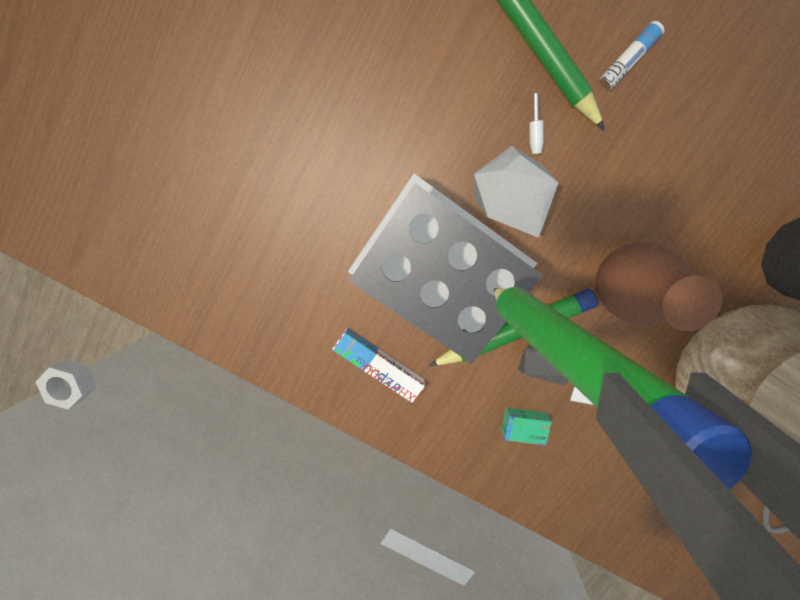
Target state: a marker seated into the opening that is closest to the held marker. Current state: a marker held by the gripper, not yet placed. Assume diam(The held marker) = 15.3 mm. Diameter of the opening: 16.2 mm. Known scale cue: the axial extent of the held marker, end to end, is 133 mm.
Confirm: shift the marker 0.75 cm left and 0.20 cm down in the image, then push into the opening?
No. That move goes the wrong way. Swing the marker's tail end 8° left, pivoting on its leading end. Move the marker 0.75 cm right and 0.20 cm down in the image. Then guide it straight in.
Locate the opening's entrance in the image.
[500, 283]
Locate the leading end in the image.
[495, 289]
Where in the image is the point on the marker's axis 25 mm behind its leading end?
[512, 303]
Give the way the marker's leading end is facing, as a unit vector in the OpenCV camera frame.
[-0.10, -0.26, 0.96]
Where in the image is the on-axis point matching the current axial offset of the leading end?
[510, 293]
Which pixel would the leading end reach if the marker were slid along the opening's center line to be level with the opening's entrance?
[487, 279]
